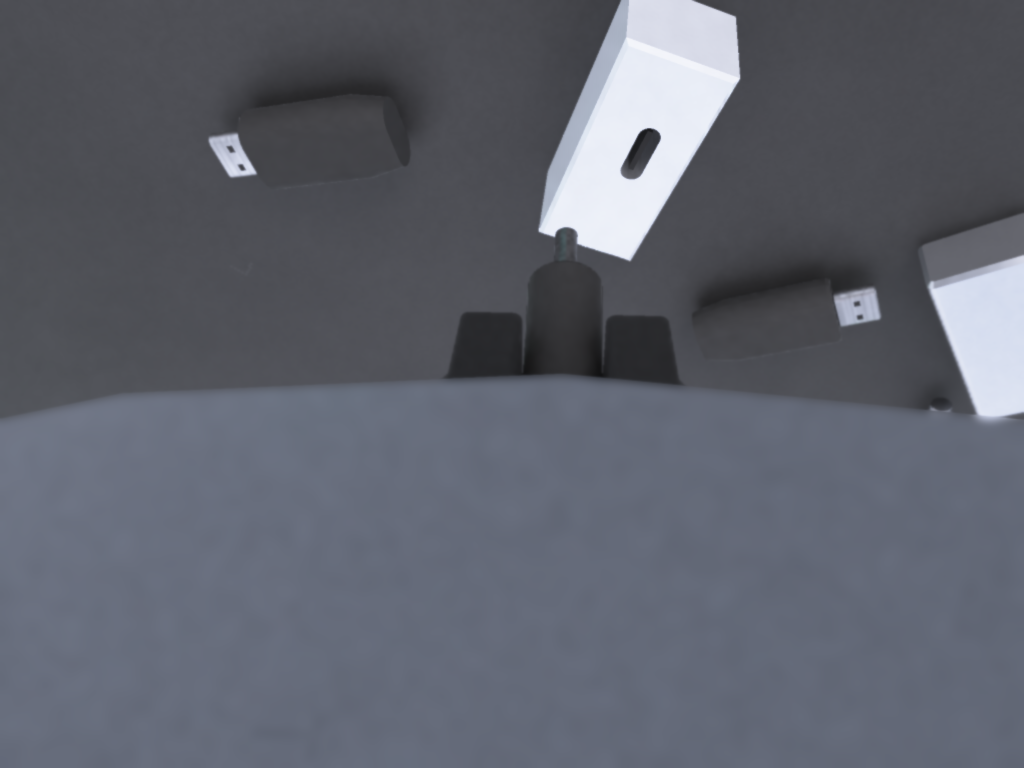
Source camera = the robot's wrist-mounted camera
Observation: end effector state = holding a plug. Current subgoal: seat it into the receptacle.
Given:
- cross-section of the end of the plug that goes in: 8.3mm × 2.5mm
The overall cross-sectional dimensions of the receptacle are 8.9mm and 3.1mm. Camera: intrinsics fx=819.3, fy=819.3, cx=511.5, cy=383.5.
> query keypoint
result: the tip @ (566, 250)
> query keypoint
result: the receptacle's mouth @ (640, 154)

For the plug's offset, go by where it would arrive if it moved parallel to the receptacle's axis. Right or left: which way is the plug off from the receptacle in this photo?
It's off to the left.
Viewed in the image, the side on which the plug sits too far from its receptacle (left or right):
Left
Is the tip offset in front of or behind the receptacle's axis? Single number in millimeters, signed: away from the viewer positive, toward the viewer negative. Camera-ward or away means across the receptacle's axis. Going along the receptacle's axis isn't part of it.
-5
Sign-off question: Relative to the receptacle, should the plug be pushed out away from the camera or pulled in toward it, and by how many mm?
Out away from the camera, 5 mm
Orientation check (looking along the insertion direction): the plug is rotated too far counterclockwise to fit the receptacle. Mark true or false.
True
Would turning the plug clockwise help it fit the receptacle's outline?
Yes.
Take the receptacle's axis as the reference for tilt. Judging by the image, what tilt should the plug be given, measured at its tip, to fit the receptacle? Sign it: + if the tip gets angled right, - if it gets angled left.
4°
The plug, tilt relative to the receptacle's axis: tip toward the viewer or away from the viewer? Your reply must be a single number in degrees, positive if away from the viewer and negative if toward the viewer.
-5
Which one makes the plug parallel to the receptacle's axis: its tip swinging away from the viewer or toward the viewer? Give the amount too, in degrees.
5 deg away
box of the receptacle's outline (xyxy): [620, 128, 660, 179]
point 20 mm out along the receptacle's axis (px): (634, 257)
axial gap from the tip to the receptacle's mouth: 25 mm
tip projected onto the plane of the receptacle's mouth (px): (582, 117)
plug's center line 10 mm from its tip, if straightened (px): (557, 316)
